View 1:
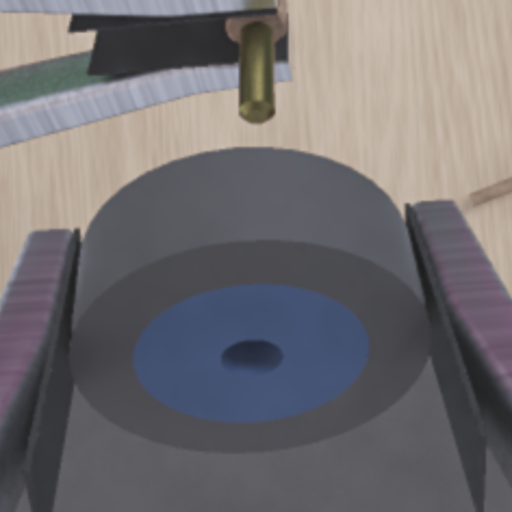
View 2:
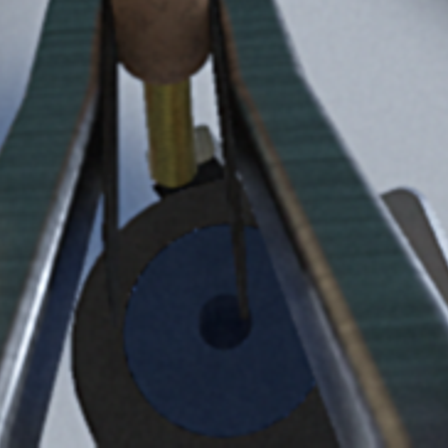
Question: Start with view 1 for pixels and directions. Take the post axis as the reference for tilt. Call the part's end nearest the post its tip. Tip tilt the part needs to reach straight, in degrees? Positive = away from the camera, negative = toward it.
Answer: -8°
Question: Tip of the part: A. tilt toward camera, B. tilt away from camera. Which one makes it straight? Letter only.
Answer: A
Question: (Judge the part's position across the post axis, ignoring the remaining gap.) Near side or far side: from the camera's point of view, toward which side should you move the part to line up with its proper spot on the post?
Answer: Far side
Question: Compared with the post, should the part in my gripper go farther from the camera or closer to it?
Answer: It should go farther from the camera.
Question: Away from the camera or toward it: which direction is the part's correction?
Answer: Away from the camera.
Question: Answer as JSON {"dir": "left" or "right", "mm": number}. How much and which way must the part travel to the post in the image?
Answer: {"dir": "right", "mm": 2}
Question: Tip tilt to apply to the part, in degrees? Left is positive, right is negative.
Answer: -4°
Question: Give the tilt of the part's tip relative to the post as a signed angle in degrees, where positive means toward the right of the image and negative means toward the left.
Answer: -4°
